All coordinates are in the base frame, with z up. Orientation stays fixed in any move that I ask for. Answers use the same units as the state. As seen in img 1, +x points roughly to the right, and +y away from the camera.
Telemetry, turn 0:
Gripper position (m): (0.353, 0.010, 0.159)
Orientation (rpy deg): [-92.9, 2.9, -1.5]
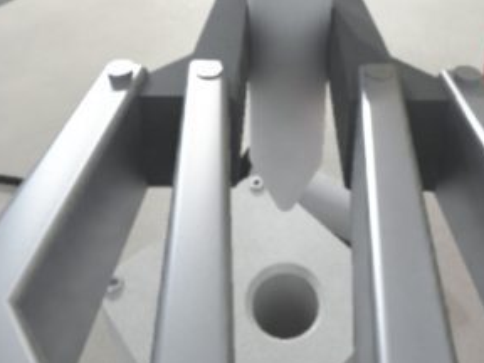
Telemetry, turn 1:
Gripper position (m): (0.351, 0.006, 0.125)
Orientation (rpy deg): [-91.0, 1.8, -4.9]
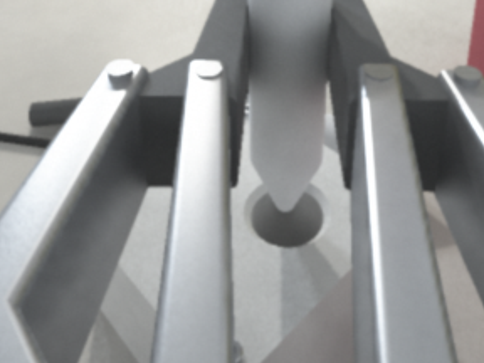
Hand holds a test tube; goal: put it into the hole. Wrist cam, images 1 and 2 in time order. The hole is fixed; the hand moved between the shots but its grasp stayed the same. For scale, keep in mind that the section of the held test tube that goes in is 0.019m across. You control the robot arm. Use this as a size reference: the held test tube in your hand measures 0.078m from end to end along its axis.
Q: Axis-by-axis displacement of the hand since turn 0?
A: (-0.002, -0.004, -0.034)
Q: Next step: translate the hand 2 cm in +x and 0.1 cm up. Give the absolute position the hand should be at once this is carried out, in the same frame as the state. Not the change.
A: (0.371, 0.006, 0.126)
